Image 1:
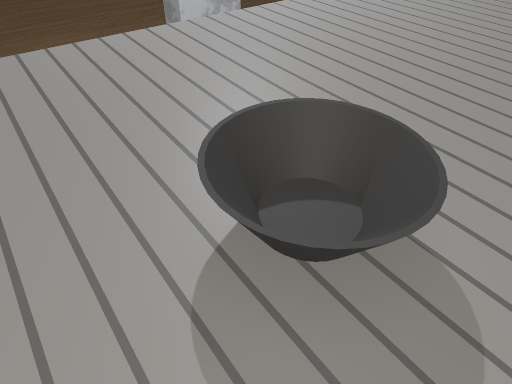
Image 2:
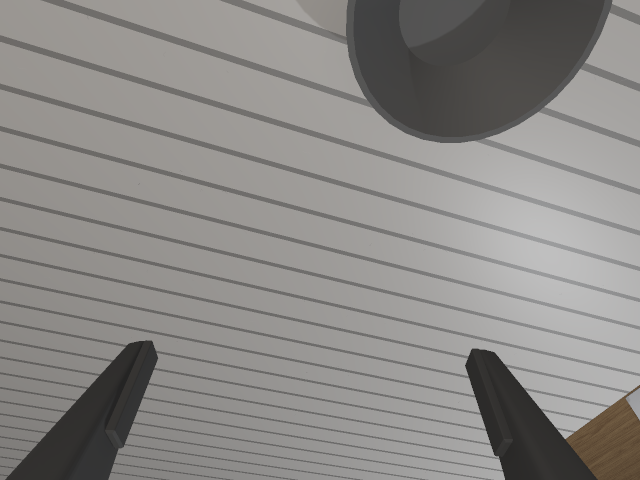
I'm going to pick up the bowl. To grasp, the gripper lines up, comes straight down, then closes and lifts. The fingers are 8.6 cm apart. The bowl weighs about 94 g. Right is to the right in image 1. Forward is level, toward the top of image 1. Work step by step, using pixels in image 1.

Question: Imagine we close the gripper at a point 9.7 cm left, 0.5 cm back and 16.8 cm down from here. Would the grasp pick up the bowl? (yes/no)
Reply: Open fingertips: (246, 161) and (382, 225)
Their height above the table: 1.9 cm
Way in: a finger hits the bowl at (234, 135).
Answer: no
